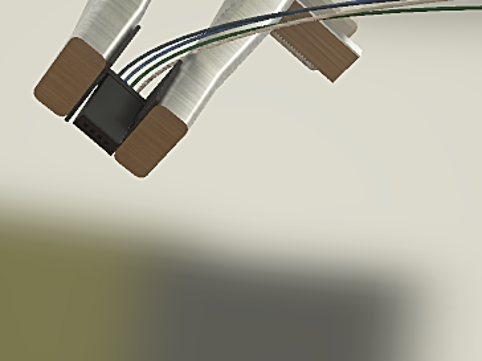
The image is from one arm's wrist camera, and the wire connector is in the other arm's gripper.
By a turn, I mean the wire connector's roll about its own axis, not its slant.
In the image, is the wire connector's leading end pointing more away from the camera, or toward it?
Toward
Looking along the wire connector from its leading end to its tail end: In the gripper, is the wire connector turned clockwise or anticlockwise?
Clockwise
